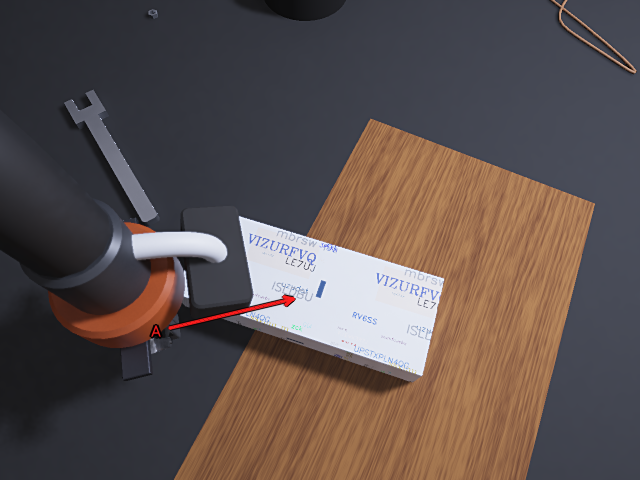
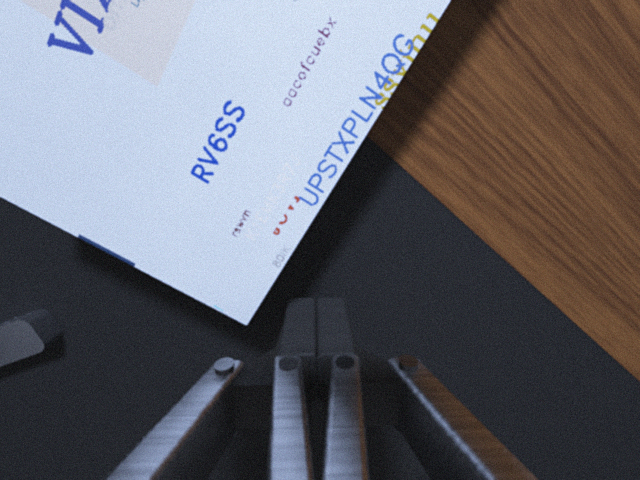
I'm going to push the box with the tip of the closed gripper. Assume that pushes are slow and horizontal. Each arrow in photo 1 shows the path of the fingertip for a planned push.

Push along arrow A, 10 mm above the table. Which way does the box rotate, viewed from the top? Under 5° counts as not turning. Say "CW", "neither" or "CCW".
CW
